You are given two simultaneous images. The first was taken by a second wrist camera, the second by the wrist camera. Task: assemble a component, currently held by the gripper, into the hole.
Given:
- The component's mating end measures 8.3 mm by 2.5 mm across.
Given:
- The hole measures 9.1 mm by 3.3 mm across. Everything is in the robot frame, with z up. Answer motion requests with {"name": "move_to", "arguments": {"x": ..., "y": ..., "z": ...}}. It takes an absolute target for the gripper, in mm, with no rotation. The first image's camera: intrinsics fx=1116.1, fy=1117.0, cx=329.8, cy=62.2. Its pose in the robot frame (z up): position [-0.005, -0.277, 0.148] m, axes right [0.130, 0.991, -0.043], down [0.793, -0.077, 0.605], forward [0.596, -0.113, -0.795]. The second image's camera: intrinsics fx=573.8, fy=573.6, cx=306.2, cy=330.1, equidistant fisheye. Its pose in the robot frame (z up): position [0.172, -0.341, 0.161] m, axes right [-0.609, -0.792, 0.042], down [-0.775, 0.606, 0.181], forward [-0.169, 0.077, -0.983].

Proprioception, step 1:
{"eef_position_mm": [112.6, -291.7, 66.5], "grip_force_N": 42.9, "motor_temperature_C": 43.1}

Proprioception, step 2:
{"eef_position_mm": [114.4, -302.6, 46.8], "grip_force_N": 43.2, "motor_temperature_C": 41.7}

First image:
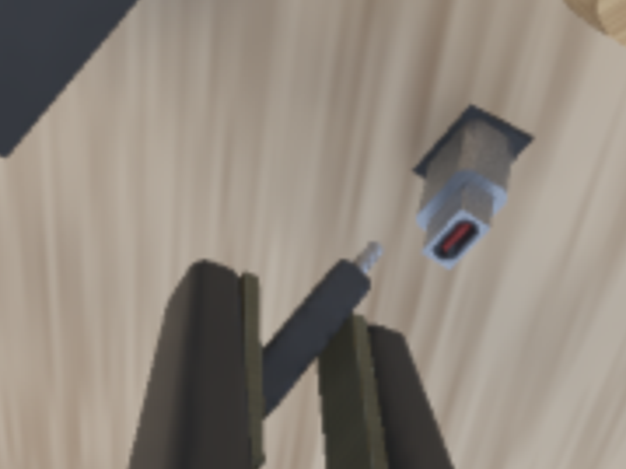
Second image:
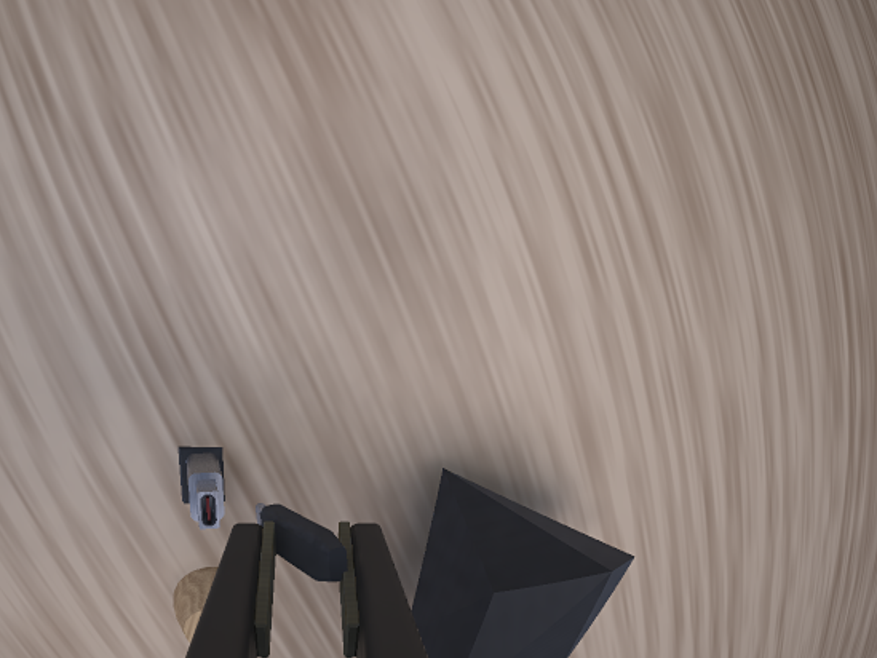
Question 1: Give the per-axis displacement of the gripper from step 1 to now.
[1.8, -10.9, -19.7]

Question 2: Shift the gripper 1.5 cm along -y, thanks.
{"name": "move_to", "arguments": {"x": 114.4, "y": -317.6, "z": 46.8}}

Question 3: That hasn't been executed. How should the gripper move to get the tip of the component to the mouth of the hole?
{"name": "move_to", "arguments": {"x": 121.2, "y": -289.6, "z": 38.2}}

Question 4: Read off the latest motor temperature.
41.7 C
